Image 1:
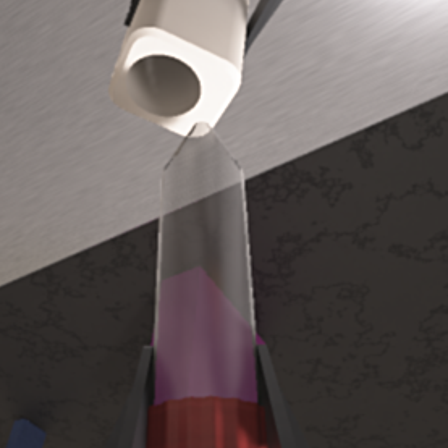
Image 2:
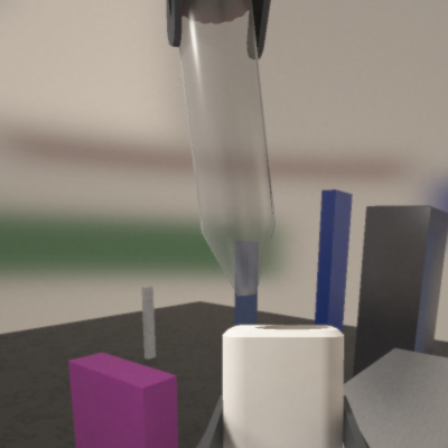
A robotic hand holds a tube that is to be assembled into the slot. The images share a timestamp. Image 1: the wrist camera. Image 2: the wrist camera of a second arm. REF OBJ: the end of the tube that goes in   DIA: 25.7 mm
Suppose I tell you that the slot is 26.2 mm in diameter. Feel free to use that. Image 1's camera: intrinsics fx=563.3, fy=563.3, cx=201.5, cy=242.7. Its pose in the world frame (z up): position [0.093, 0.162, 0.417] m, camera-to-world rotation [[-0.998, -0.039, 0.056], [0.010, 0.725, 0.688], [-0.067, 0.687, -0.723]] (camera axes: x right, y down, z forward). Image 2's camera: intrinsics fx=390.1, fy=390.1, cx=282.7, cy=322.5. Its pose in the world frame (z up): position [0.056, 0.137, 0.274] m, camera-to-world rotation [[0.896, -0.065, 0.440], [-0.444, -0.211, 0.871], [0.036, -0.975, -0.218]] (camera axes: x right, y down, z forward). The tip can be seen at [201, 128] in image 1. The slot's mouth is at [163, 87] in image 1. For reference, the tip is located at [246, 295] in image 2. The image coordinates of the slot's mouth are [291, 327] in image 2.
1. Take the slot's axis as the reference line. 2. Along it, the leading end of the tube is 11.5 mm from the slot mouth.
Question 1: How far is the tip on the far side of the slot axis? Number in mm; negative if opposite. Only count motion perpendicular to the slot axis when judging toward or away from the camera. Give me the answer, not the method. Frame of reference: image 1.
4.2
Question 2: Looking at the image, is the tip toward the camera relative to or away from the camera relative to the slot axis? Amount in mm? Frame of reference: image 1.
Away, 4.2 mm
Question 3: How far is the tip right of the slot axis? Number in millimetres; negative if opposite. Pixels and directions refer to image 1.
15.4
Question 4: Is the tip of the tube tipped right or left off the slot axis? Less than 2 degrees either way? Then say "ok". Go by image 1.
Left
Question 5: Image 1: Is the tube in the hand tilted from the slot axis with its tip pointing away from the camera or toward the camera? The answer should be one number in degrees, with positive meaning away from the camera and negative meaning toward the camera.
2
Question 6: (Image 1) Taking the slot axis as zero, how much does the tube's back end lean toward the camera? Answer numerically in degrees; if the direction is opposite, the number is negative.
2
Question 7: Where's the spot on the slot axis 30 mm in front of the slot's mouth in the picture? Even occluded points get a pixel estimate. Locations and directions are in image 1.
[148, 148]
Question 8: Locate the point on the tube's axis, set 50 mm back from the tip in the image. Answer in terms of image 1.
[203, 248]
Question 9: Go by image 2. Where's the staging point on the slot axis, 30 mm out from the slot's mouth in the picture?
[291, 242]
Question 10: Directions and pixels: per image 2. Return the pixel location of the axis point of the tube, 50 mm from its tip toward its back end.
[229, 149]
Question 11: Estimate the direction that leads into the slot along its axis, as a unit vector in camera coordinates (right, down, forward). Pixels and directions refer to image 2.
[0.00, 1.00, 0.04]
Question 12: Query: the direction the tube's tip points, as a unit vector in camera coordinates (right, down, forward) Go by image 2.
[0.11, 0.99, 0.10]
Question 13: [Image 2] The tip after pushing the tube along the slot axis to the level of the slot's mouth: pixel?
[246, 327]
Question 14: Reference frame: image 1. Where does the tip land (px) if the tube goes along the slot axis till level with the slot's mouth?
[205, 106]
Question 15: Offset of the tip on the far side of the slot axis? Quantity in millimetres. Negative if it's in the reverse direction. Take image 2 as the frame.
0.8
